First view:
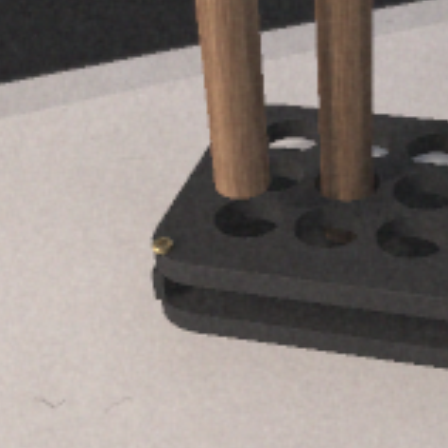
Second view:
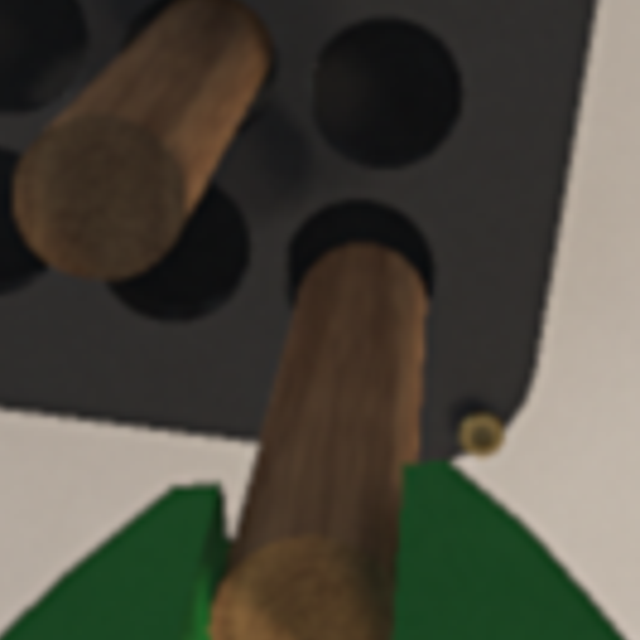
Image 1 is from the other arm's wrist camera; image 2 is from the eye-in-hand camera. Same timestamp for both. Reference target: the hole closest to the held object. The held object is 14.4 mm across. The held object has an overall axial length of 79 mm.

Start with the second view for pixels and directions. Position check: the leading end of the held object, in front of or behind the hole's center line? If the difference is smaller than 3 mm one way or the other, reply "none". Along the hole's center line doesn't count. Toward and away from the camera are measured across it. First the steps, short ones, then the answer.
The second view: tip at [361, 305], hole at [358, 274]
The first view: tip at [242, 183], hole at [248, 217]
Let g be the gap along the axis, d the offset away from the second view's camera, and s the offset to the right in the second view
s ≈ 1.0 mm
In the second view it looks 3.5 mm out along the axis: 0.28 g + 0.96 d - 0.01 s = 3.5
In the first view it looks 9.0 mm out along the axis: 0.83 g + 0.2 d - 0.53 s = 9.0
Solving: g = 11.4 mm, d = 0.3 mm
Answer: none
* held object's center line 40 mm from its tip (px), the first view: [230, 41]
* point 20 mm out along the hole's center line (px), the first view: [242, 153]
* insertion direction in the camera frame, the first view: [0.02, 0.81, 0.59]
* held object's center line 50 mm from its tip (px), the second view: [334, 476]
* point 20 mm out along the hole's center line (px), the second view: [349, 325]
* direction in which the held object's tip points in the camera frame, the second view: [-0.06, -0.14, 0.99]
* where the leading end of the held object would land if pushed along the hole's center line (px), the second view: [366, 277]
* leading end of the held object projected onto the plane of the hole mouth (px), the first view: [246, 219]
